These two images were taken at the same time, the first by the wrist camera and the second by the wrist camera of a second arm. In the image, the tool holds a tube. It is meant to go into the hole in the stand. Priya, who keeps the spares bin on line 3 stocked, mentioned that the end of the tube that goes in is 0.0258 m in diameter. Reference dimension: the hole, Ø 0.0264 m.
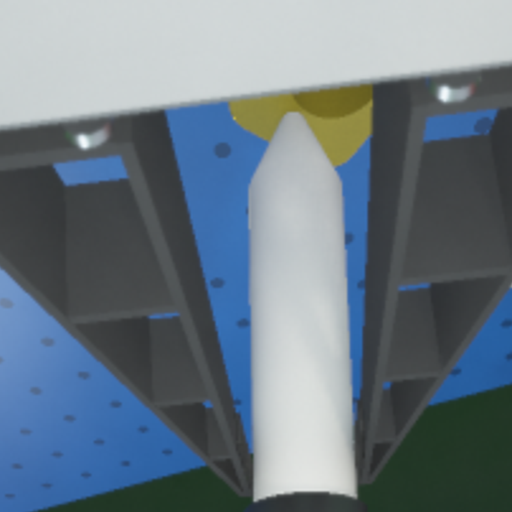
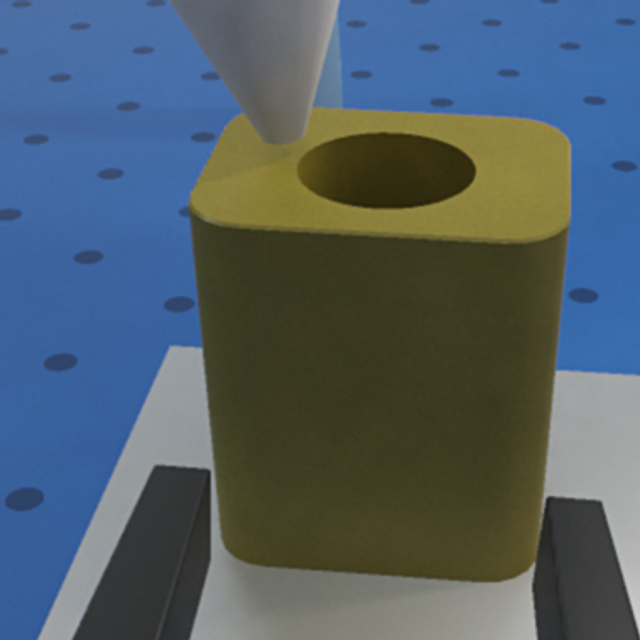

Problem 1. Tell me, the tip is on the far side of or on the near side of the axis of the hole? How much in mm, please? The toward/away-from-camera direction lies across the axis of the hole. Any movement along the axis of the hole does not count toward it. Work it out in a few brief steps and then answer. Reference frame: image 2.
Image 2: tip at [283, 135], hole at [386, 168]
Image 1: tip at [293, 121], hole at [336, 73]
Let g be the gap along the axis, d the offset away from image 2's camera, and s the offset to the right in image 2
s ≈ -15.1 mm
In image 2 it looks 4.7 mm out along the axis: 0.91 g + 0.41 d + 0.02 s = 4.7
In image 1 it looks -14.0 mm across the axis (right is positive): -0.79 d + 0.61 s = -14.0
Solving: g = 2.8 mm, d = 6.1 mm
So: Far side, 6.1 mm

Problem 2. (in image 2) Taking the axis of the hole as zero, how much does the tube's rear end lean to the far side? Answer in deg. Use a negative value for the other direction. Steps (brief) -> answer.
Tip at [283, 135]
10 mm back along its center line: [272, 69]
If it were straight, that would be at [280, 69]
The difference has a component of 0.4 px to the far side
At about 2.57 px/mm, that's 0.4 / 2.57 = 0.2 mm
Its rear end leans asin(0.2 / 10) = 1° that way, so its tip points to the near side
So: 1

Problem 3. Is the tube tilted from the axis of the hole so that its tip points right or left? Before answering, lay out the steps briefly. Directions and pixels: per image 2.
Tip at [283, 135]
10 mm back along its center line: [272, 69]
If it were straight, that would be at [280, 69]
The difference has a component of 8.2 px left
At about 6.98 px/mm, that's 8.2 / 6.98 = 1.2 mm
Its rear end leans asin(1.2 / 10) = 7° that way, so its tip points right
So: Right

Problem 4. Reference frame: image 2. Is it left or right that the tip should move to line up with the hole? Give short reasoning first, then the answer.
Tip at [283, 135], hole at [386, 168]
Gap along the axis ≈ 2.6 mm
Pushed straight in, it lands at [284, 152]
Its miss has a component of 101.9 px left
Scale that way ≈ 6.76 px/mm
Offset = 101.9 / 6.76 = 15.1 mm
So: Right
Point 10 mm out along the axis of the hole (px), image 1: [341, 101]
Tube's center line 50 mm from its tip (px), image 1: [298, 280]
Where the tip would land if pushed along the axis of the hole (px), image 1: [292, 114]
